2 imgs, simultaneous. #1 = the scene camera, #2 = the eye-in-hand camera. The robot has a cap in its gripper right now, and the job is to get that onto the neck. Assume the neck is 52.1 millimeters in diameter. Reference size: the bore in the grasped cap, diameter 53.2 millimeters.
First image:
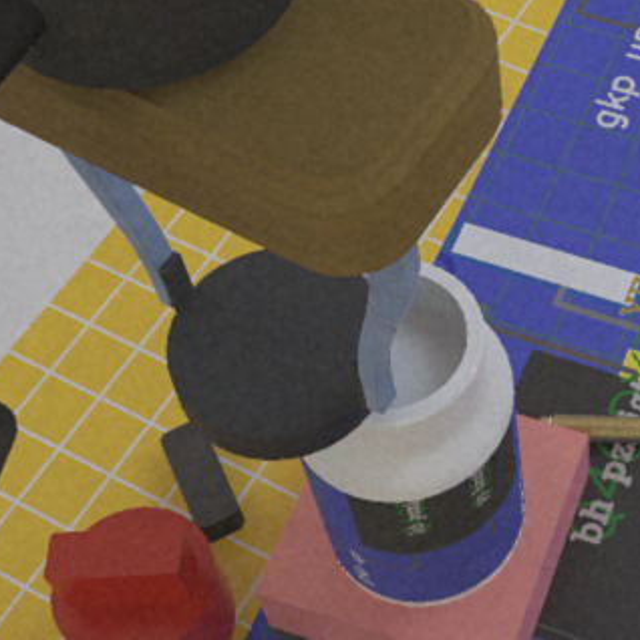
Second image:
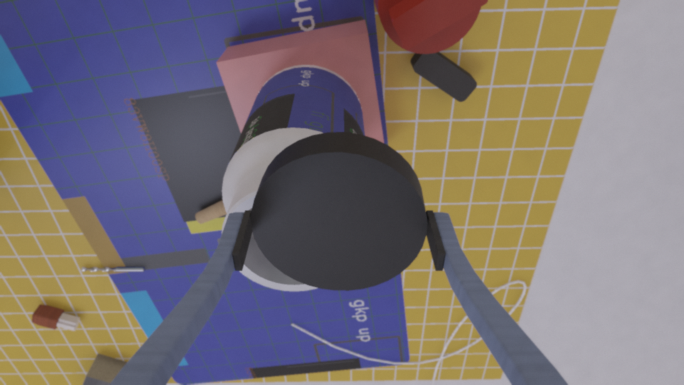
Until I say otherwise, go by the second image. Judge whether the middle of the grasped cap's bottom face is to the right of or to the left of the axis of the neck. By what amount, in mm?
right, 16.7 mm
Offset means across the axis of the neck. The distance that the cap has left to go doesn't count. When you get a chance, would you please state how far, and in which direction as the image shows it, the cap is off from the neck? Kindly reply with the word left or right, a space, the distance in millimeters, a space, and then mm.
right 16.7 mm
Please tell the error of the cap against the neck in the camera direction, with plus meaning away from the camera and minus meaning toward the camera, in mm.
-22.6 mm
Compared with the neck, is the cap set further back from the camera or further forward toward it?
Further forward
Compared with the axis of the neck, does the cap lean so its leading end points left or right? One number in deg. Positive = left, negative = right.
-3
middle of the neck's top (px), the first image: (388, 338)
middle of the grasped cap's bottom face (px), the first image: (283, 362)
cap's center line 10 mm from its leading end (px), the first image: (279, 344)
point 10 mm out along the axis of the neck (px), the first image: (384, 319)
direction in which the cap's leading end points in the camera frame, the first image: [-0.07, 0.58, 0.81]
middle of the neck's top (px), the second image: (290, 244)
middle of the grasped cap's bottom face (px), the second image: (340, 205)
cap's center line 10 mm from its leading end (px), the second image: (338, 223)
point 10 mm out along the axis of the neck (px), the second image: (288, 262)
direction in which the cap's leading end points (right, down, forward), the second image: [0.05, -0.57, 0.82]
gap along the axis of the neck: 3.9 mm
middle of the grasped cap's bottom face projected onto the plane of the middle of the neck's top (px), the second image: (340, 198)
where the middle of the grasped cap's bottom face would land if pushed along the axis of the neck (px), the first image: (285, 369)
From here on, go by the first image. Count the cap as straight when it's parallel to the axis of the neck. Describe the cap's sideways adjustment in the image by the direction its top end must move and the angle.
Left, 2°
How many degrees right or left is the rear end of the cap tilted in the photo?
2° right.
